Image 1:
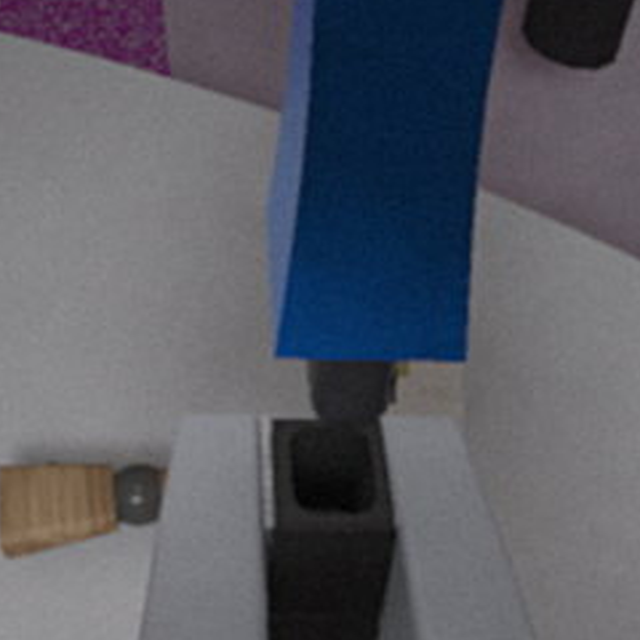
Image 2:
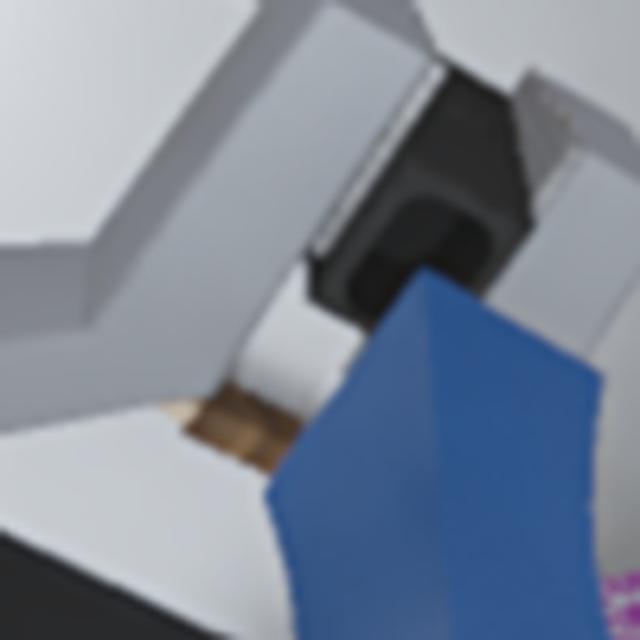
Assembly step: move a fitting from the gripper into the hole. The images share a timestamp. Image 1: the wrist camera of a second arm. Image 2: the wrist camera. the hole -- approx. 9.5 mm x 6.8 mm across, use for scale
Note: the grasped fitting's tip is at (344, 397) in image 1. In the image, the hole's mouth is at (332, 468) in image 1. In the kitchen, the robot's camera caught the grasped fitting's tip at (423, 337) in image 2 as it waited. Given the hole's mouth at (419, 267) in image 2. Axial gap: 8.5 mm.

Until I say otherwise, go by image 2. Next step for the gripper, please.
It's lined up and straight, so guide it straight in.
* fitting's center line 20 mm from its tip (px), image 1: (371, 161)
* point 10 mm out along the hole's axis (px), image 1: (343, 377)
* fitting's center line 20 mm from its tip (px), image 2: (437, 519)
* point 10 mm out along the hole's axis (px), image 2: (426, 343)
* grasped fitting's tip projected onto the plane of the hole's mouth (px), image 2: (417, 274)
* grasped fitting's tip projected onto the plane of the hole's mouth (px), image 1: (334, 473)
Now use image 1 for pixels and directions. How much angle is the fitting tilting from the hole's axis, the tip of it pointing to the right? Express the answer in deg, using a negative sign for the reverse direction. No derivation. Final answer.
0.0
